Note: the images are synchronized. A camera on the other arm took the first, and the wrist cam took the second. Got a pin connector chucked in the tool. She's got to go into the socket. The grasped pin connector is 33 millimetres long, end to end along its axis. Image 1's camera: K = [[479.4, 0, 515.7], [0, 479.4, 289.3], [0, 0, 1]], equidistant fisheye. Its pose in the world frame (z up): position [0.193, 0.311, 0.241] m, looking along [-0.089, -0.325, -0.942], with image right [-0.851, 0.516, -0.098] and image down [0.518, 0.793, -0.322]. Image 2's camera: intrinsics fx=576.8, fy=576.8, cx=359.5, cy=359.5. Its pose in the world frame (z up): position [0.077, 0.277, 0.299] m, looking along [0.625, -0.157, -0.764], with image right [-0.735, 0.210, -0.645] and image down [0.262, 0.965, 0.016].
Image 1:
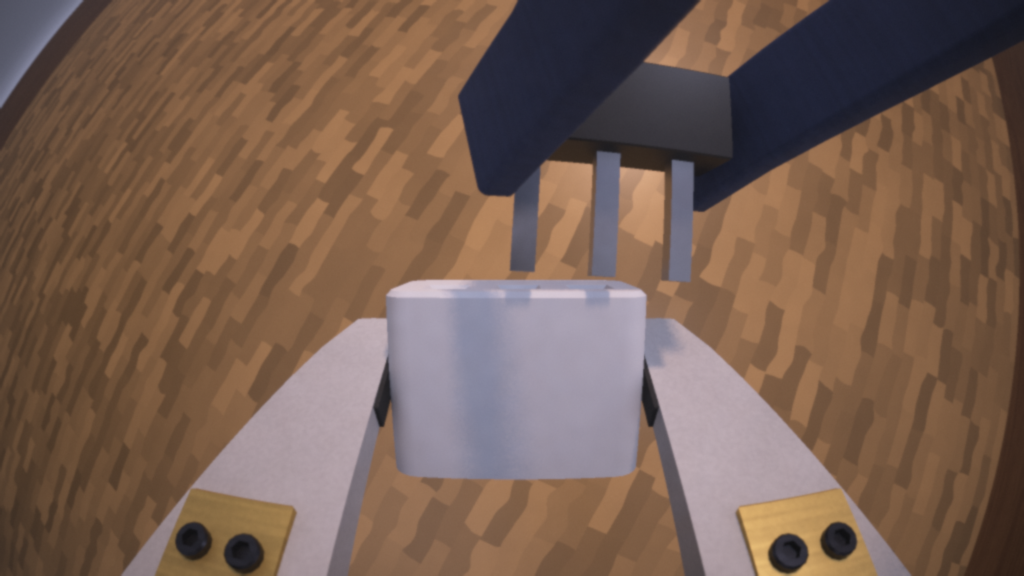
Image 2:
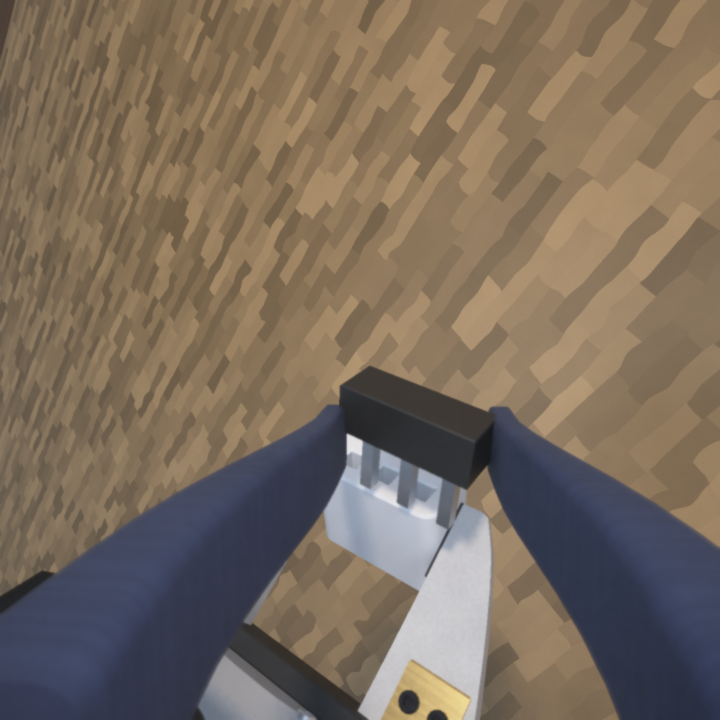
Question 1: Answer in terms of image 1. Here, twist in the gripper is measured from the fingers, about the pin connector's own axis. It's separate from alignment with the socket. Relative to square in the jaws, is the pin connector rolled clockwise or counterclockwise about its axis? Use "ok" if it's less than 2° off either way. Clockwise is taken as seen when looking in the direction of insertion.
Clockwise
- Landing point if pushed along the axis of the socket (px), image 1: (600, 292)

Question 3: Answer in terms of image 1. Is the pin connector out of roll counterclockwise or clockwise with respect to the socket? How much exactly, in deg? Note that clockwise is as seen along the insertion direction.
Counterclockwise, 1.4°

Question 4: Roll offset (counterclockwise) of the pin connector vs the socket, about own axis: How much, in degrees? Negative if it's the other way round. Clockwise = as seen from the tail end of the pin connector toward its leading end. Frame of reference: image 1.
1.4
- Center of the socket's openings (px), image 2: (385, 473)

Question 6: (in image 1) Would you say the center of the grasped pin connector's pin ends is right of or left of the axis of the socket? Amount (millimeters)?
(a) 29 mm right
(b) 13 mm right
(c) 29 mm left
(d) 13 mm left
b

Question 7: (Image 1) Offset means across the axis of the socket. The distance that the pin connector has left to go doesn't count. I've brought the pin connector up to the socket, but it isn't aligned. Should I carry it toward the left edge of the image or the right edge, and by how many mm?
The left edge, 13 mm
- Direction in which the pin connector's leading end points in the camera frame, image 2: [-0.05, 0.87, 0.48]
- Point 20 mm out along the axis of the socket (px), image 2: (383, 418)
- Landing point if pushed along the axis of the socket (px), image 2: (405, 508)

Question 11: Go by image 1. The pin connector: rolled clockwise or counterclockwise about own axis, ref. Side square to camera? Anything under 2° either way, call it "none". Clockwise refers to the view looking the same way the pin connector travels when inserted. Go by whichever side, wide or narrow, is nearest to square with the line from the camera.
Counterclockwise

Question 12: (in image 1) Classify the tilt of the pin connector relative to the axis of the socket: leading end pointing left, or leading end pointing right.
Left

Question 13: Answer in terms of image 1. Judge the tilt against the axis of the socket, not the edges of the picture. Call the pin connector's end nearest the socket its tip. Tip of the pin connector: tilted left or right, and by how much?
Left by 3.0°
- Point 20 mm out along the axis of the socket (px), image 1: (518, 167)

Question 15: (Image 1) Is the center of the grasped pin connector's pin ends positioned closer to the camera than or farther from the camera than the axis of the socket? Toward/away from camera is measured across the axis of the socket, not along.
Closer
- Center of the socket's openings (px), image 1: (518, 286)
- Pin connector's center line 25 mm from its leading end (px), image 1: (607, 118)

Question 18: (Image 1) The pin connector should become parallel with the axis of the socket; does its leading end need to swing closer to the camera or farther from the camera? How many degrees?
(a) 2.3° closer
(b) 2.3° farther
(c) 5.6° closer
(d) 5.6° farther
d

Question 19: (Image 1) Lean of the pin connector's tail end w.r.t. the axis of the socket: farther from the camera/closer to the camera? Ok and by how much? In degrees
Farther, 5.6°
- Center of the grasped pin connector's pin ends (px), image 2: (405, 502)
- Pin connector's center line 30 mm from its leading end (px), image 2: (416, 409)
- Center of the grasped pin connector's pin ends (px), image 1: (601, 276)
